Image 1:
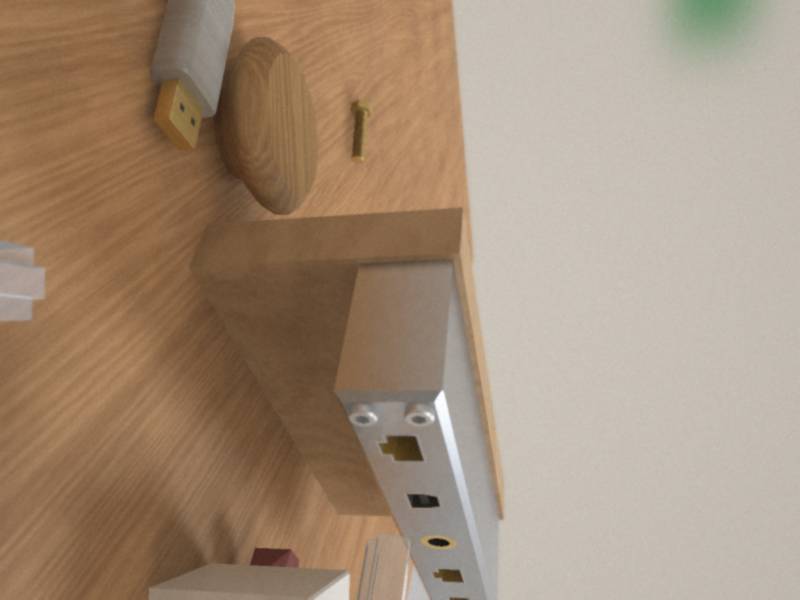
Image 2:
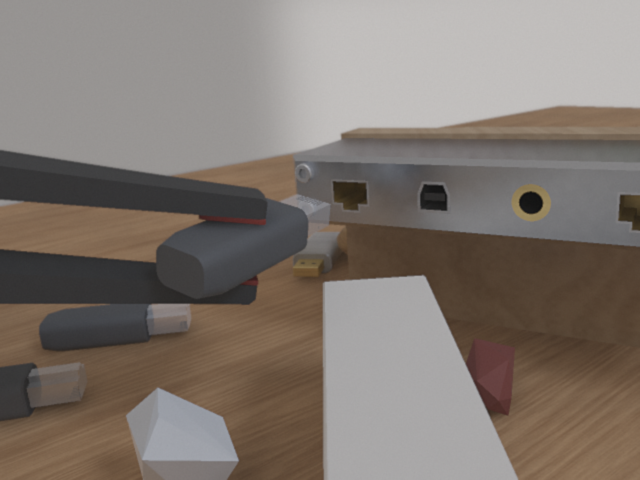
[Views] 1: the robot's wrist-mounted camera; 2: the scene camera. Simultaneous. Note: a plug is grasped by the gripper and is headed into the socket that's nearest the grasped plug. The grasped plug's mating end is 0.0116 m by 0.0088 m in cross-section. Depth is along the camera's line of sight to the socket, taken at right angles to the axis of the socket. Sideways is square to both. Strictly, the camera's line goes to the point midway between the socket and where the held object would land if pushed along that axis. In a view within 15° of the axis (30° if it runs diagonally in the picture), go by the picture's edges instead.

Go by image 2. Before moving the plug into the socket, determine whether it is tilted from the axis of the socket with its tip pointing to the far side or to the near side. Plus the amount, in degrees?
4° to the near side
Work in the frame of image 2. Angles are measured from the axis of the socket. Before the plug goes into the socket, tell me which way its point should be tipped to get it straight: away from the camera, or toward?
Away
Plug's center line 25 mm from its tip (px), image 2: (259, 234)
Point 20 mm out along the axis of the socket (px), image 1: (395, 534)
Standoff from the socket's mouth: 22.6 mm
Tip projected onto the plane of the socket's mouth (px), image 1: (405, 448)
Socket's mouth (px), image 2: (349, 192)
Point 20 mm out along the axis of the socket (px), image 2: (318, 207)
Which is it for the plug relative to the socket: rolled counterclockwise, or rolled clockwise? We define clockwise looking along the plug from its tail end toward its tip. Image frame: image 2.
Clockwise
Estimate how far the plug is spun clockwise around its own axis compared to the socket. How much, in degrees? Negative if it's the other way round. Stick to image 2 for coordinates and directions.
+10
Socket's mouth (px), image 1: (405, 448)
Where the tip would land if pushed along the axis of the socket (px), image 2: (349, 192)
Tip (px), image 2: (313, 209)
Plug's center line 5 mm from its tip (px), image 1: (390, 570)
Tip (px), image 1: (394, 546)
